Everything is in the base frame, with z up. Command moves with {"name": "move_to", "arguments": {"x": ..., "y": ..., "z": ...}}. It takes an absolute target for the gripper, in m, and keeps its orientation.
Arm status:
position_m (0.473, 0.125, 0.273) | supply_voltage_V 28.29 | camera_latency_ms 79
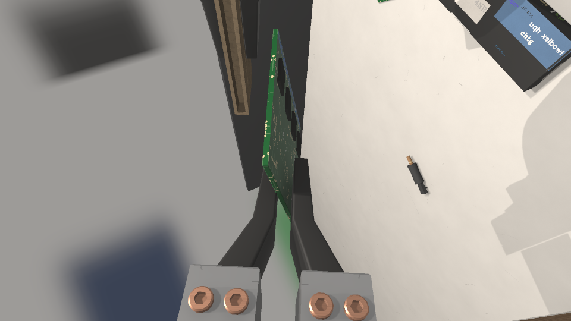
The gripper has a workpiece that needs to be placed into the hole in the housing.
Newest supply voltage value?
28.29 V
